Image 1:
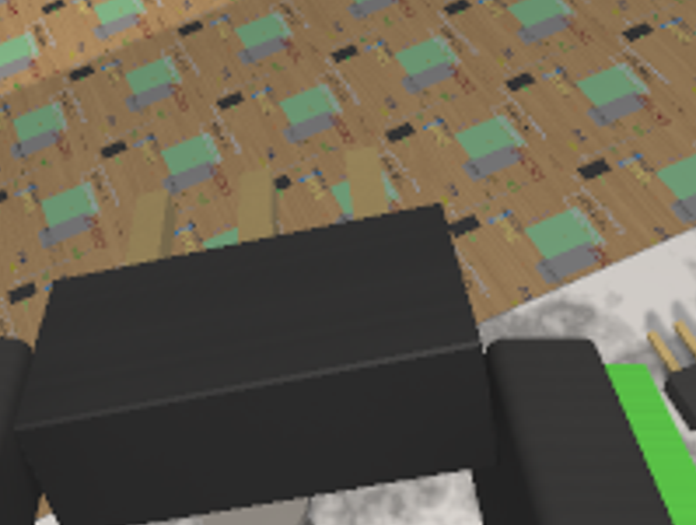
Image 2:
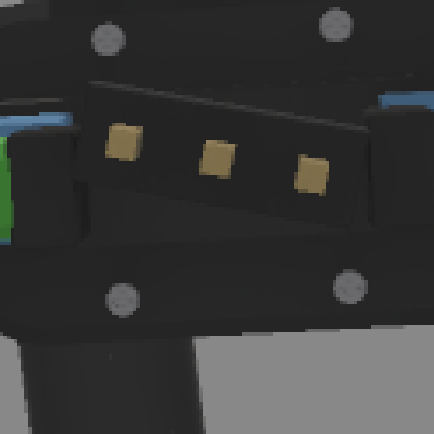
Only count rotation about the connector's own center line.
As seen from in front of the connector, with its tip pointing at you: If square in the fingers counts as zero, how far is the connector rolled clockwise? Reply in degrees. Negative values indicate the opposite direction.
13
